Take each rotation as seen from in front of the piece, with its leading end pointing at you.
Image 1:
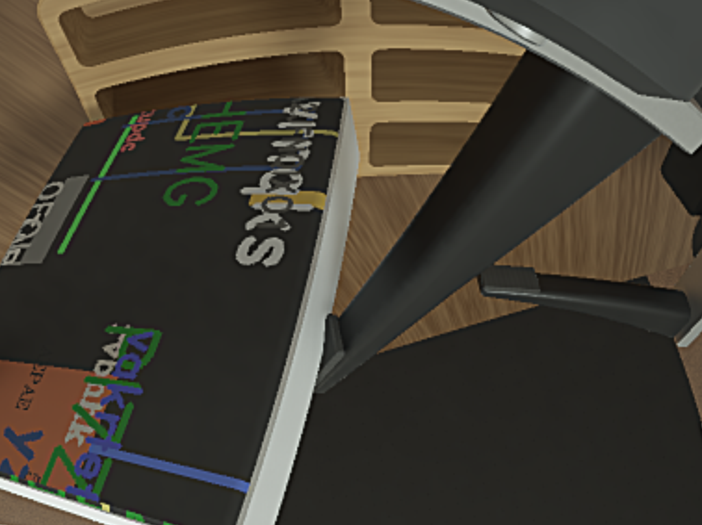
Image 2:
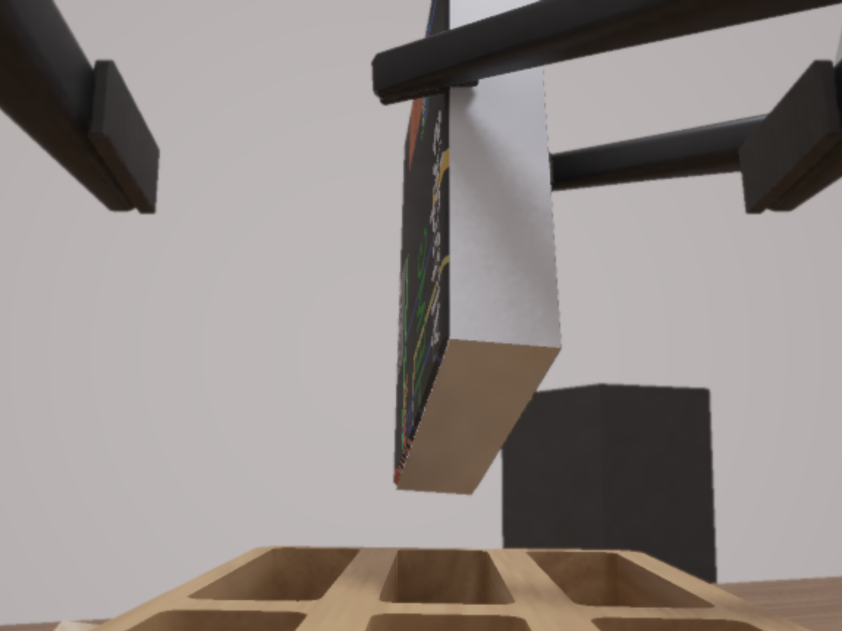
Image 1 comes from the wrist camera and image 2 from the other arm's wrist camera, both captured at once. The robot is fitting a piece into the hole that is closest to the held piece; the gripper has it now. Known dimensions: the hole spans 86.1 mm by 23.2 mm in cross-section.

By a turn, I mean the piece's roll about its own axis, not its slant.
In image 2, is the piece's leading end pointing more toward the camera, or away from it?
Toward
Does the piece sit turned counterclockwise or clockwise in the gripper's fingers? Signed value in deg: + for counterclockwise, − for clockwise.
-29
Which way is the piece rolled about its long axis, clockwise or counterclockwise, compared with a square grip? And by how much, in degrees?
Clockwise, 29°
